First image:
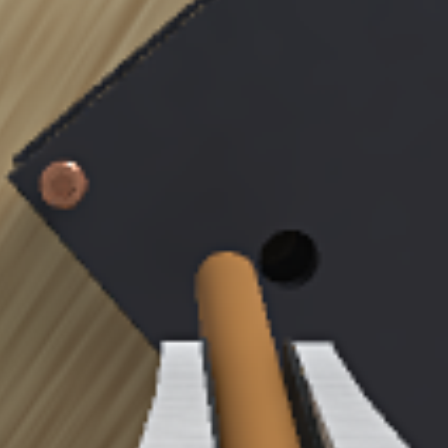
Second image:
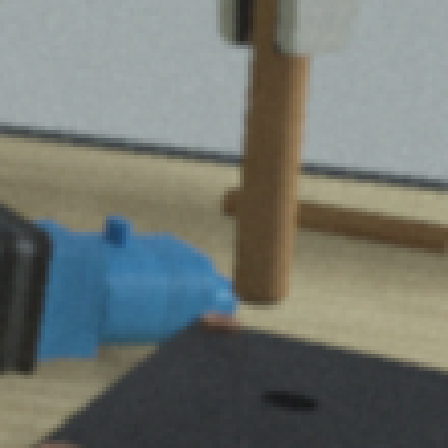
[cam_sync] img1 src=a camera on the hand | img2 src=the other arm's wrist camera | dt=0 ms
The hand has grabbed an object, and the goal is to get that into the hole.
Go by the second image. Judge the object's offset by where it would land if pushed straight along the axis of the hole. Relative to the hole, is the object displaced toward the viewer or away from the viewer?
Away from the viewer

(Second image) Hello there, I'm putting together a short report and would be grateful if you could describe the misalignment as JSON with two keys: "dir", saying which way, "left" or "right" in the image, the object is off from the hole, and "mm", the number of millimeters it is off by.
{"dir": "left", "mm": 6.7}

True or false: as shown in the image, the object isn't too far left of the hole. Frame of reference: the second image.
False

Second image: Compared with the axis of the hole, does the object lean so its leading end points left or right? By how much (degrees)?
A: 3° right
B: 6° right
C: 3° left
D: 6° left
B
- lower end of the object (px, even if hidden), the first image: [225, 278]
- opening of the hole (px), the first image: [288, 260]
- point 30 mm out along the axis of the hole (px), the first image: [334, 315]
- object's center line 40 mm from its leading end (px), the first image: [247, 400]
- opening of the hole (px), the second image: [288, 400]
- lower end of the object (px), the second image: [258, 302]
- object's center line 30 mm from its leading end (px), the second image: [277, 84]
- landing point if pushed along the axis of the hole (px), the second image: [244, 376]
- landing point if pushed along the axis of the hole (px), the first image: [215, 260]

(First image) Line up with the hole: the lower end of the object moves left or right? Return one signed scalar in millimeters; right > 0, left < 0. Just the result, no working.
10.5

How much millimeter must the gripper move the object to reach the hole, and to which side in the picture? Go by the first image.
10.5 mm to the right
